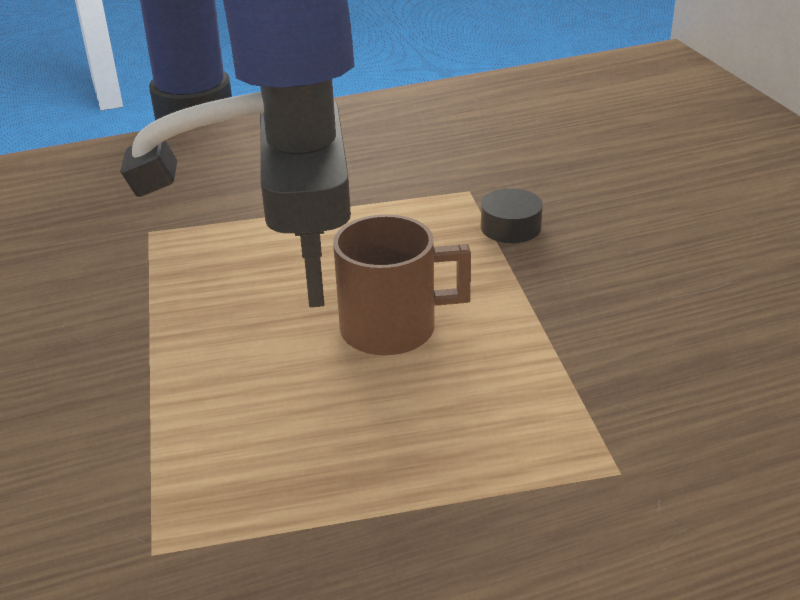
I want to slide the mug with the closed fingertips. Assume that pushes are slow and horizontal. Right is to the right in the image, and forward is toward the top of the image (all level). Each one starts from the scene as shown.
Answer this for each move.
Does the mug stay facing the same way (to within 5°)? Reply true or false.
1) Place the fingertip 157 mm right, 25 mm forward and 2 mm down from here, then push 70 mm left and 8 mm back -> true
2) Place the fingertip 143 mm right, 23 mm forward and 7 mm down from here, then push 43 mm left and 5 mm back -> true
